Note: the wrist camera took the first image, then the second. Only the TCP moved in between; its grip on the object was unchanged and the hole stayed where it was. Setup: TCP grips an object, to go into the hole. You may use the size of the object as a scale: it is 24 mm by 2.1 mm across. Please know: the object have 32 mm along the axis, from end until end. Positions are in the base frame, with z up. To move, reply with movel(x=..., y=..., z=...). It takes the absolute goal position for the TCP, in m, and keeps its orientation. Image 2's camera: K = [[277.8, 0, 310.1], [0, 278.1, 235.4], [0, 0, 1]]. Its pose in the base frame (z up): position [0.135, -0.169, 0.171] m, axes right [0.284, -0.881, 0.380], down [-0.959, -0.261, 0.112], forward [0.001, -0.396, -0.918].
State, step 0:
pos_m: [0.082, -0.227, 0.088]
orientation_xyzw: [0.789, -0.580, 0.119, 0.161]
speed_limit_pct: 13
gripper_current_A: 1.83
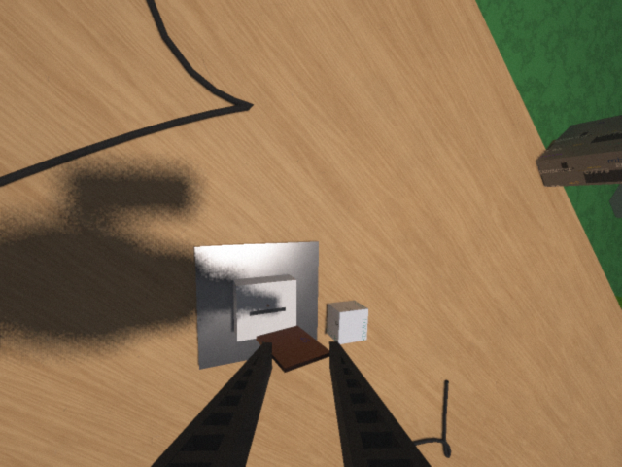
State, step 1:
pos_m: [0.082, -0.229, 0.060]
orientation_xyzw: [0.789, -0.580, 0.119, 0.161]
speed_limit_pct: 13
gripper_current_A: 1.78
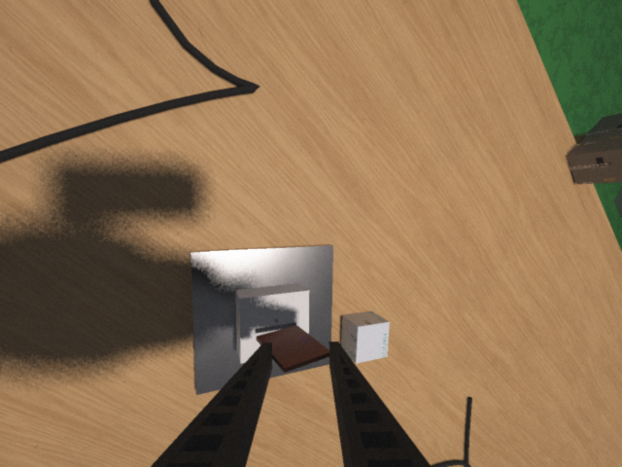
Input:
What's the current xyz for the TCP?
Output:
[0.082, -0.229, 0.060]
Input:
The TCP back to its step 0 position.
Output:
movel(x=0.082, y=-0.227, z=0.088)
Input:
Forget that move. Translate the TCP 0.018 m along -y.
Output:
movel(x=0.082, y=-0.247, z=0.060)
